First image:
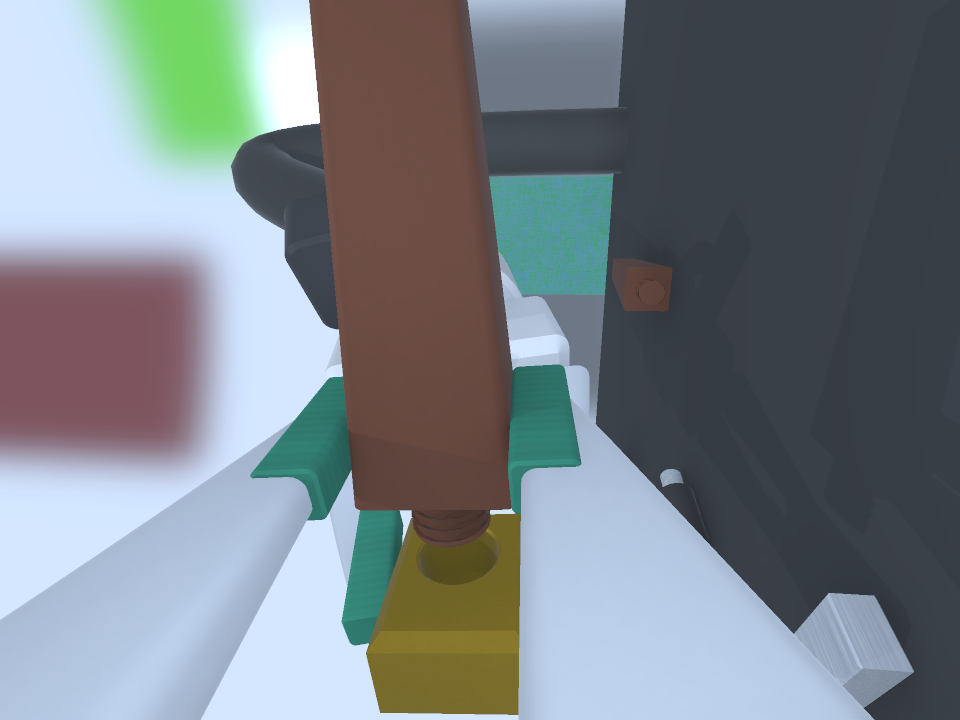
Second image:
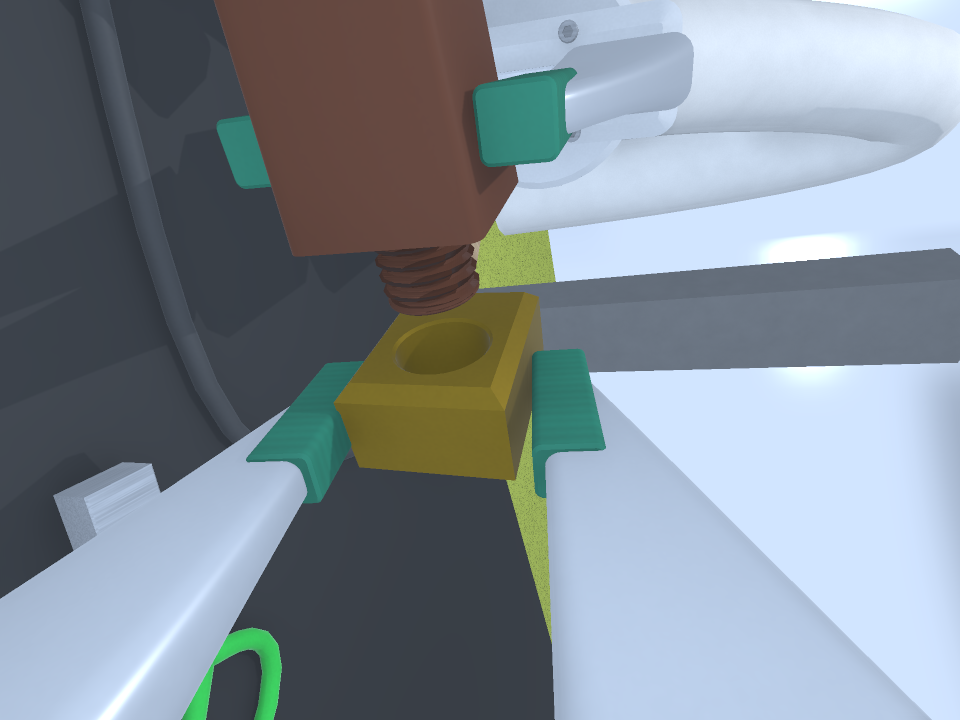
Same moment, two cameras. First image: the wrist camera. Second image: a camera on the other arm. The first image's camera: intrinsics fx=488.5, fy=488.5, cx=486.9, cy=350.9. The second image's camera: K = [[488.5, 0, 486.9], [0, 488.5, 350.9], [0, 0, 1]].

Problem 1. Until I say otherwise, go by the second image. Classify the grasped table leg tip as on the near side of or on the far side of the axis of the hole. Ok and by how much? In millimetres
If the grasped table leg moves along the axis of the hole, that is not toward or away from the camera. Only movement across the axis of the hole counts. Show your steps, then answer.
The second image: tip at (434, 293), hole at (442, 343)
The first image: tip at (452, 521), hole at (458, 551)
Let g be the gap along the axis, d the offset away from the second image's camera, and s the offset to the right in the second image
s ≈ 0.6 mm
In the second image it looks 8.4 mm out along the axis: 0.86 g + 0.52 d = 8.4
In the first image it looks 5.7 mm out along the axis: 0.75 g - 0.65 d - 0.13 s = 5.7
Solving: g = 8.9 mm, d = 1.4 mm
Answer: Far side, 1.4 mm
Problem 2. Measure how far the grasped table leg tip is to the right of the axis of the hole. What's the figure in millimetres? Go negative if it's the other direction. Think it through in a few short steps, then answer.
Tip at (434, 293), hole at (442, 343)
Gap along the axis ≈ 8.9 mm
Pushed straight in, it lands at (444, 338)
Its miss has a component of 3.7 px right
Scale that way ≈ 5.68 px/mm
Offset = 3.7 / 5.68 = 0.7 mm
Answer: +0.7
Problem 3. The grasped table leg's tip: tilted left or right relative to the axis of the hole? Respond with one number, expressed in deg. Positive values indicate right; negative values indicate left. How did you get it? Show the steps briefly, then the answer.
Tip at (434, 293)
30 mm back along its center line: (385, 96)
If it were straight, that would be at (390, 95)
The difference has a component of 5.5 px left
At about 7.47 px/mm, that's 5.5 / 7.47 = 0.7 mm
Its rear end leans asin(0.7 / 30) = 1° that way, so its tip points right
Answer: +1
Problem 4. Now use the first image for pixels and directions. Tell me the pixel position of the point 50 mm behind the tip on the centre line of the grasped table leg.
(426, 276)
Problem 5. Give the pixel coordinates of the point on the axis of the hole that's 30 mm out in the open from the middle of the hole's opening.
(441, 425)
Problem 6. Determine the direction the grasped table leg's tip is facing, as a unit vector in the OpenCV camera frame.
[0.07, 0.94, 0.34]
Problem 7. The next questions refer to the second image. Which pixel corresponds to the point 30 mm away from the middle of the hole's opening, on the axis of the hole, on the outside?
(402, 167)
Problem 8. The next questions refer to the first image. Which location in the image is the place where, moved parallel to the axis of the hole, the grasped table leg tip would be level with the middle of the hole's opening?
(457, 557)
